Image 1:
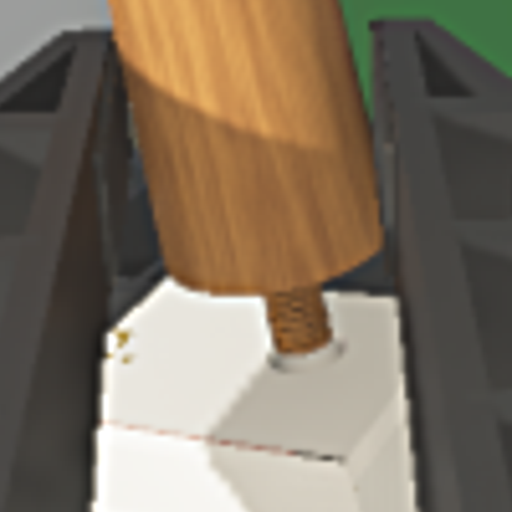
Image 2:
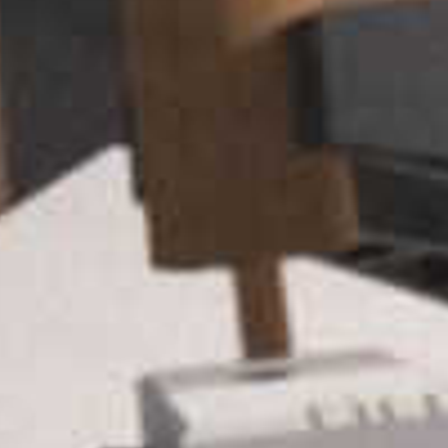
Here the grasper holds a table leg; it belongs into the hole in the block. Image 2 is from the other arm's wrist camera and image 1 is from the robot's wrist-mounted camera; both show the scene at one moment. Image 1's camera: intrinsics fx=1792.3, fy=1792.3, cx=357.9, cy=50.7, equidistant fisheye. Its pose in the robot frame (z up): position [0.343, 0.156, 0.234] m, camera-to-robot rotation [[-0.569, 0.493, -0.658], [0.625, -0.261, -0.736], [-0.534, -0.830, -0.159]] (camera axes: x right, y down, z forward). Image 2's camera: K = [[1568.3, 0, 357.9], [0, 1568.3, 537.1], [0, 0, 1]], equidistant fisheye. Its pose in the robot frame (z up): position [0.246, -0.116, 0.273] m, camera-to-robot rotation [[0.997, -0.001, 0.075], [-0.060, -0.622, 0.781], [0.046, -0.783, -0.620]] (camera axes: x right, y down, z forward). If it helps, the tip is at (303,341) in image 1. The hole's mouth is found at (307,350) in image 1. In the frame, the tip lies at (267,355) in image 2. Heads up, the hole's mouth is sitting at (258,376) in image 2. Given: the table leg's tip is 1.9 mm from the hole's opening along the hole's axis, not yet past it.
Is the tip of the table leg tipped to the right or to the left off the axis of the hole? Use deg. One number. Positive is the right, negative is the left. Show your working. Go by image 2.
Tip at (267,355)
30 mm back along its center line: (230,66)
If it were straight, that would be at (244,65)
The difference has a component of 14.4 px to the left
At about 9.96 px/mm, that's 14.4 / 9.96 = 1.4 mm
Its rear end leans asin(1.4 / 30) = 3° that way, so its tip points to the right
=> 3

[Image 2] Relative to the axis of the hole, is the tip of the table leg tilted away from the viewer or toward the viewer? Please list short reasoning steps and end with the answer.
If it were straight, the table leg would be seen about 82° from end-on
It's seen about 79° from end-on
Its rear end leans 82 - 79 = 3° toward the viewer, so its tip points away from the viewer
=> away
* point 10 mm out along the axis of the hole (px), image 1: (285,261)
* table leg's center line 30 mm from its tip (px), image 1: (234,47)
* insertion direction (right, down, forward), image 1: [0.19, 0.91, 0.38]
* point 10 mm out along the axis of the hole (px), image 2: (250,280)
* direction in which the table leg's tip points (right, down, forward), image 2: [0.11, 0.95, 0.30]
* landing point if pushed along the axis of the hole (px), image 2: (269,374)
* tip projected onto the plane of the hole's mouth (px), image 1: (307,358)
